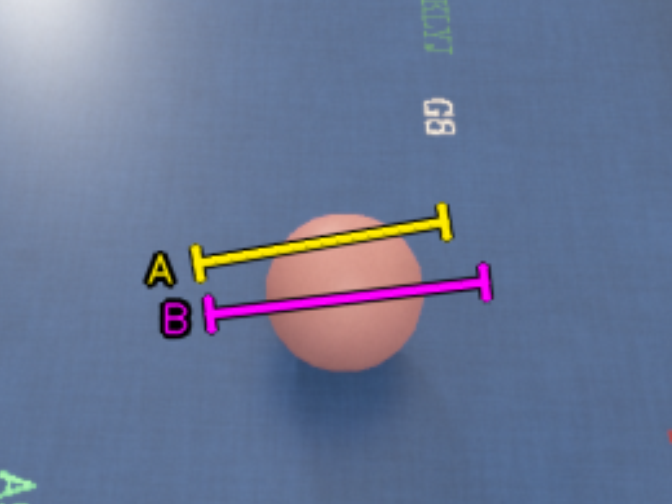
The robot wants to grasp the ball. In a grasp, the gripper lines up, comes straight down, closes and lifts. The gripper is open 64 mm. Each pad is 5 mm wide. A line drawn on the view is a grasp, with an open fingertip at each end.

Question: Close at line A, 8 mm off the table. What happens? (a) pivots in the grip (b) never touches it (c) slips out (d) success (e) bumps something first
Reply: b
